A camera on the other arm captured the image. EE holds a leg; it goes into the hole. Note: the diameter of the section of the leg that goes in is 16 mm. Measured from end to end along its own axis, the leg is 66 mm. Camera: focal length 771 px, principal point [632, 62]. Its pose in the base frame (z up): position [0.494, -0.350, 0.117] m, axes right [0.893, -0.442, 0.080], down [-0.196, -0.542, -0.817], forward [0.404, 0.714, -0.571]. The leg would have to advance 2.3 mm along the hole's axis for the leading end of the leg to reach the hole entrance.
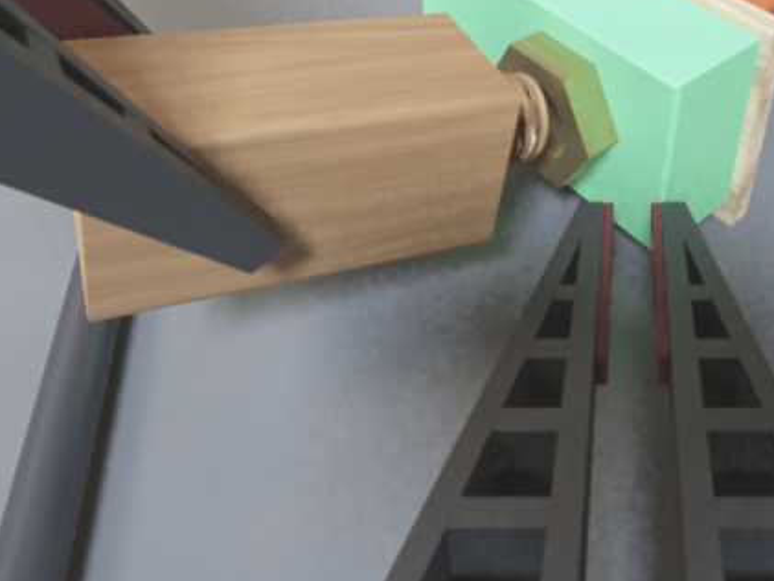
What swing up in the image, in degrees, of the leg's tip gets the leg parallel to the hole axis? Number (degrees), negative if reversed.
17.5
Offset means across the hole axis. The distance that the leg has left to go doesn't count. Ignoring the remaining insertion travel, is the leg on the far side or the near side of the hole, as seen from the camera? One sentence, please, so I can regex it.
It is on the near side.
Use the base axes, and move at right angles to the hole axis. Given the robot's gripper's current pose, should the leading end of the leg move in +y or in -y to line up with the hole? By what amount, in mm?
+y, 0.5 mm
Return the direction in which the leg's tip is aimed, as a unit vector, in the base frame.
[0.97, 0.13, -0.22]
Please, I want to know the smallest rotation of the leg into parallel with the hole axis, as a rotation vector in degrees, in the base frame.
[4, -12, 12]
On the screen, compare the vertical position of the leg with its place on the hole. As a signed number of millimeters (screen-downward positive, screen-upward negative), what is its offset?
-1.0 mm
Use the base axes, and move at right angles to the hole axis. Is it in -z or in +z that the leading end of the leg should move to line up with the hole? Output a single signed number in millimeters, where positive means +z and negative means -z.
-2.0
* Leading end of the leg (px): [526, 115]
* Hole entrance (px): [534, 117]
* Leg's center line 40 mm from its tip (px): [288, 148]
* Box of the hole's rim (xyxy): [506, 76, 564, 158]
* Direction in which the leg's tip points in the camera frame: [0.79, -0.08, 0.61]
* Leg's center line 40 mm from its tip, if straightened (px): [313, 228]
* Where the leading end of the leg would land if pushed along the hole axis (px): [536, 110]
